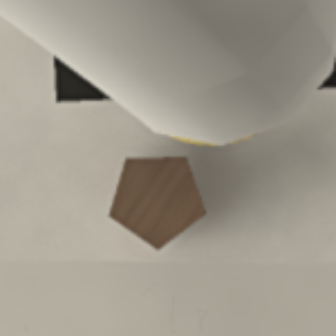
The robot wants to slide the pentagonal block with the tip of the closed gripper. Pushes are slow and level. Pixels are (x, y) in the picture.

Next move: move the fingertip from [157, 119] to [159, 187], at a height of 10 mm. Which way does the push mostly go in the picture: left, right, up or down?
down

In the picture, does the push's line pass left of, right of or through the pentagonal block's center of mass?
Through it

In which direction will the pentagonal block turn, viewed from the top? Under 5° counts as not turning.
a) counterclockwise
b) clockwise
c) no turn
c
